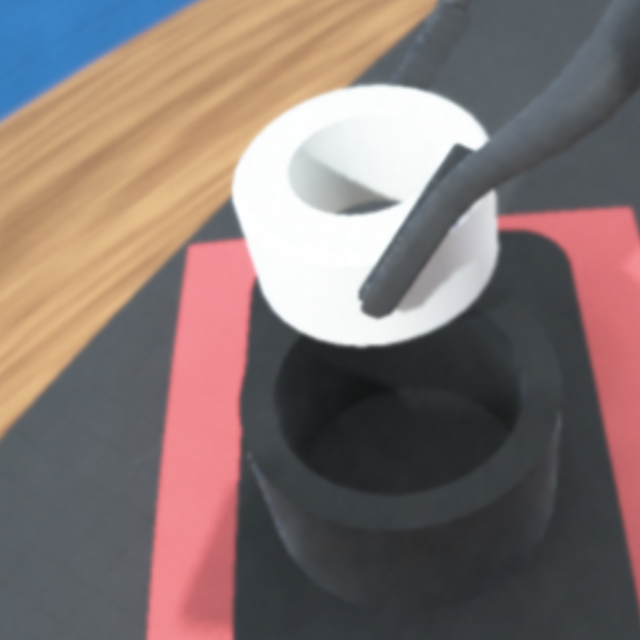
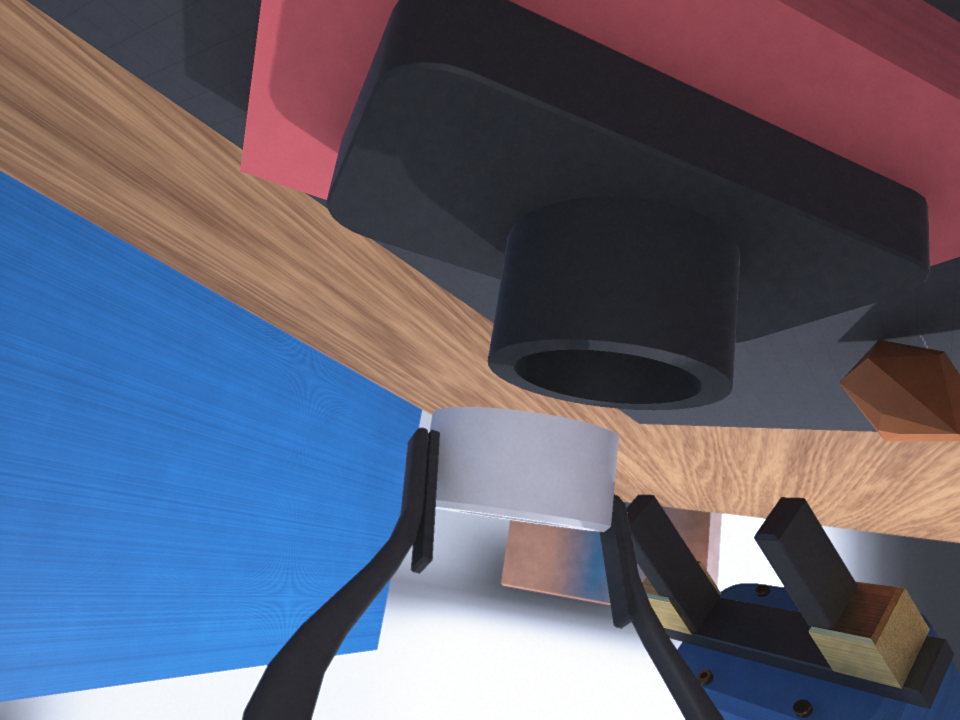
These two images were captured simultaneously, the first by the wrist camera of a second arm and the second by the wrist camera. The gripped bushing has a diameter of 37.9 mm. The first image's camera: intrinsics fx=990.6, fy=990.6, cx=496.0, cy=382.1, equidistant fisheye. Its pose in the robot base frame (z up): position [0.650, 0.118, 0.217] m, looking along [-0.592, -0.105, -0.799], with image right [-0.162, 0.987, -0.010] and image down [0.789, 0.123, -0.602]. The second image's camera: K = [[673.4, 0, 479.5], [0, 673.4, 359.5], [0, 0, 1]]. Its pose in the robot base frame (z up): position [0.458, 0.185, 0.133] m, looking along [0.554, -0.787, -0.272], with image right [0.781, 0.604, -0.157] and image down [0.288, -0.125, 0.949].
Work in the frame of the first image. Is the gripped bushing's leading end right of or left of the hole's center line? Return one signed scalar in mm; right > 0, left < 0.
-0.2
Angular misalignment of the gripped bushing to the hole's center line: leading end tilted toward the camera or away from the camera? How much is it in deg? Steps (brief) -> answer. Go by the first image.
Leading end at (376,248)
10 mm back along its center line: (368,203)
If it were straight, that would be at (370,202)
The difference has a component of 1.3 px toward the camera
At about 4.44 px/mm, that's 1.3 / 4.44 = 0.3 mm
Its back end leans asin(0.3 / 10) = 2° that way, so its leading end points away from the camera
So: 2° away
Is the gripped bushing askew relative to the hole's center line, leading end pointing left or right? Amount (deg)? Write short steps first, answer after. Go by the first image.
Leading end at (376,248)
10 mm back along its center line: (368,203)
If it were straight, that would be at (370,202)
The difference has a component of 1.9 px left
At about 6.67 px/mm, that's 1.9 / 6.67 = 0.3 mm
Its back end leans asin(0.3 / 10) = 2° that way, so its leading end points right
So: 2° right
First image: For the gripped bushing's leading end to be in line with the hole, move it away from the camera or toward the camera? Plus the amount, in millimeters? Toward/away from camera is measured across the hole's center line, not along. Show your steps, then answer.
The first image: leading end at (376,248), hole at (398,385)
The second image: leading end at (524,427), hole at (605,379)
Let g be the gap along the axis, d the offset away from the first image's camera, and s the offset to the right in the first image
s ≈ -0.2 mm
In the first image it looks 21.8 mm out along the axis: 0.61 g + 0.8 d = 21.8
In the second image it looks 11.5 mm out along the axis: 0.96 g - 0.12 d - 0.24 s = 11.5
Solving: g = 14.0 mm, d = 16.6 mm
So: 16.6 mm toward
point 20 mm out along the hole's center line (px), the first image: (385,301)
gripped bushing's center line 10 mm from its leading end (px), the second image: (518,476)
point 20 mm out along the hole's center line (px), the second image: (595,471)
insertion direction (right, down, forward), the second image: [0.16, -0.95, 0.27]
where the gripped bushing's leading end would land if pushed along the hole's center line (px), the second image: (533,362)
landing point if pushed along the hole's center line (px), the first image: (385,307)
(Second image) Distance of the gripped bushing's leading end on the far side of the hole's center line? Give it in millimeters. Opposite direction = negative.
-6.5
